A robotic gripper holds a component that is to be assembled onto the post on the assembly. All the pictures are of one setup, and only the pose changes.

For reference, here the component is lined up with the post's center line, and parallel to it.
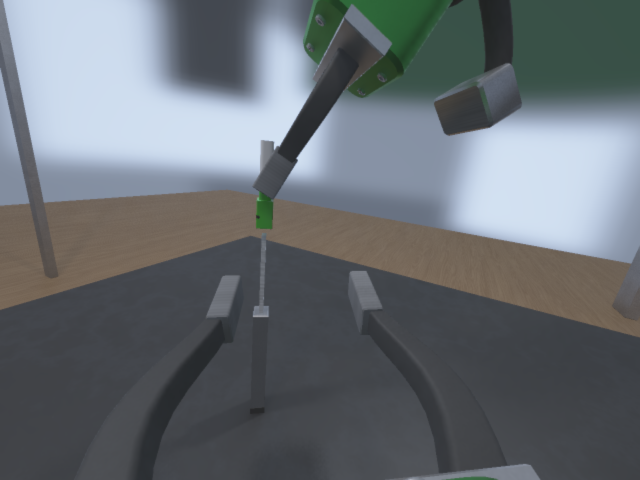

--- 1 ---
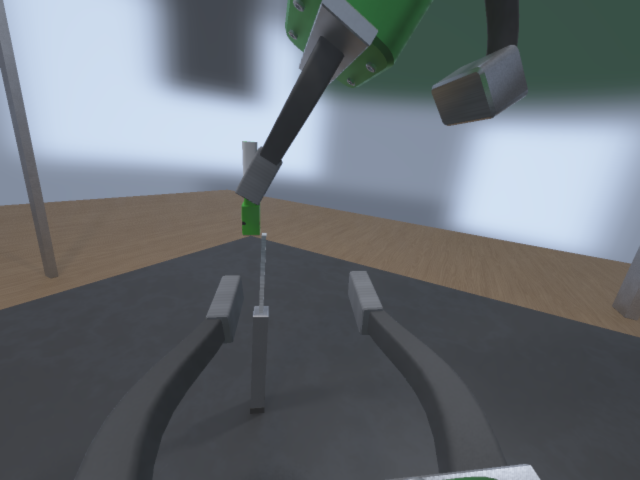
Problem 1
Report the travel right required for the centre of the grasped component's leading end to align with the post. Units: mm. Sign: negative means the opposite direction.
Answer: 7
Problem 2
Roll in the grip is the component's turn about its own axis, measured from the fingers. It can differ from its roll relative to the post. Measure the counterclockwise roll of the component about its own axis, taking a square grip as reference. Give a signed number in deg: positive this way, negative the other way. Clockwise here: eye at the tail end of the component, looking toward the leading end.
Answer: 0
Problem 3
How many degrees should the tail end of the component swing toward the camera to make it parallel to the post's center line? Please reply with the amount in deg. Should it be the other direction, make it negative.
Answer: -3
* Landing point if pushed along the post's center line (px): (251, 237)

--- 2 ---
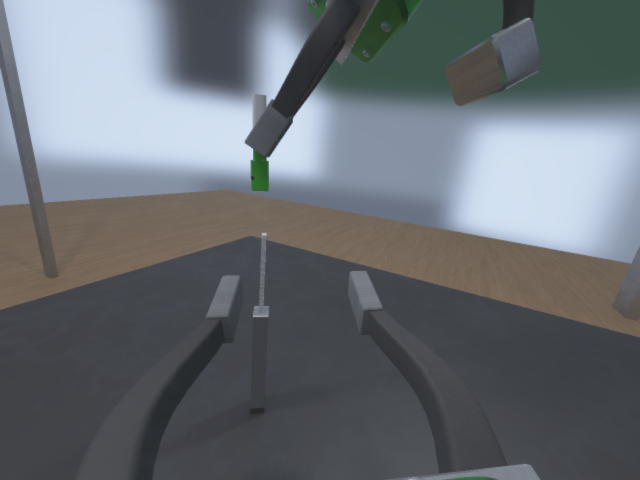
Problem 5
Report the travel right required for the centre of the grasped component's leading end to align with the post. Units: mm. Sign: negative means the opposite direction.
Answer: 3
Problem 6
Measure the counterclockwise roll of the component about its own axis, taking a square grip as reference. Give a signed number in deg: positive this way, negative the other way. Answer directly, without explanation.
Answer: 3
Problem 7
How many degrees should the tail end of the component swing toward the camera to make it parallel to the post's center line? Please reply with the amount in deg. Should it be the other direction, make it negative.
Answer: 0
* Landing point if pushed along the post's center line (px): (258, 233)

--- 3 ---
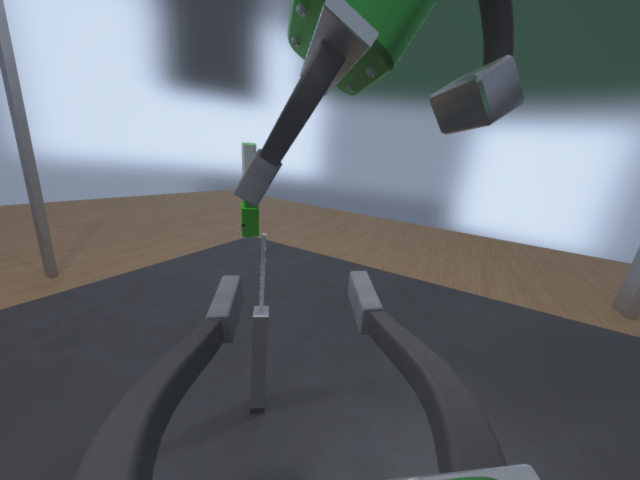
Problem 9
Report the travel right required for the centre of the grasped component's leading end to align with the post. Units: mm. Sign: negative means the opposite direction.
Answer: 8
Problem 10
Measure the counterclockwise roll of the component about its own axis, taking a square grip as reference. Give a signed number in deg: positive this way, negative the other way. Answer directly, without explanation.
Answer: 6
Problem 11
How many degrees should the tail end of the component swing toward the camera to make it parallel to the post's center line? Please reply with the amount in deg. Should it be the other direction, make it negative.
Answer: -8
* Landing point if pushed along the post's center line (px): (250, 236)
